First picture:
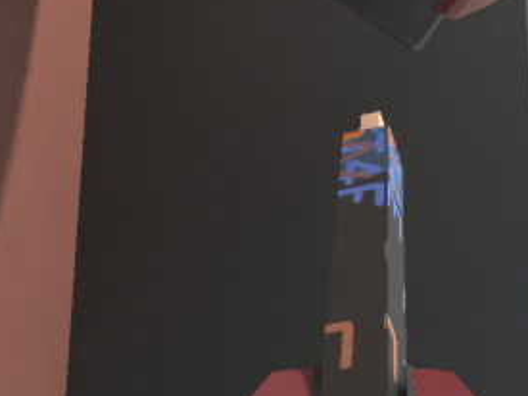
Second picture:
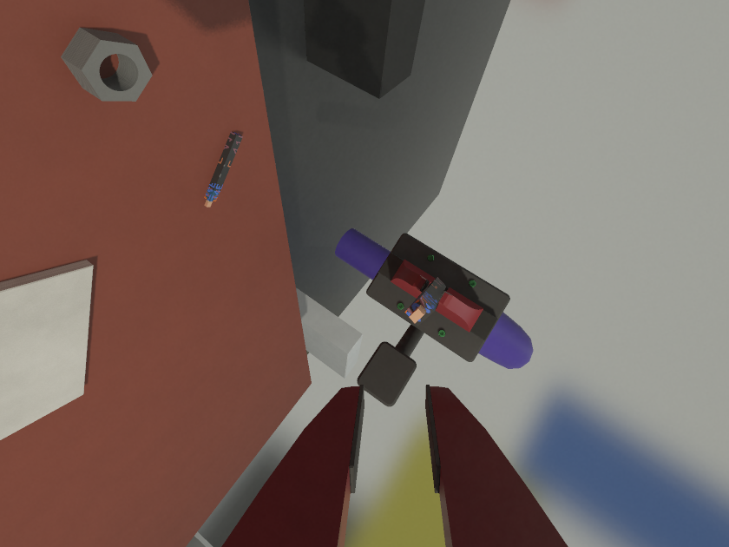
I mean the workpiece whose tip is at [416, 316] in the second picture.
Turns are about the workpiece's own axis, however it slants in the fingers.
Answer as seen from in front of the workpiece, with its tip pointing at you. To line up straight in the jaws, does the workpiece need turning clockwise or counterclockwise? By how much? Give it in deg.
15.6° counterclockwise

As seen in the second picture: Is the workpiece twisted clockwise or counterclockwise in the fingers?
Clockwise

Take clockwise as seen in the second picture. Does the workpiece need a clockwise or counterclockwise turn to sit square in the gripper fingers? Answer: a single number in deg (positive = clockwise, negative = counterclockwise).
-15.6

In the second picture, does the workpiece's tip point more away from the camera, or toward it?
Toward

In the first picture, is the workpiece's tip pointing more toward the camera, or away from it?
Away
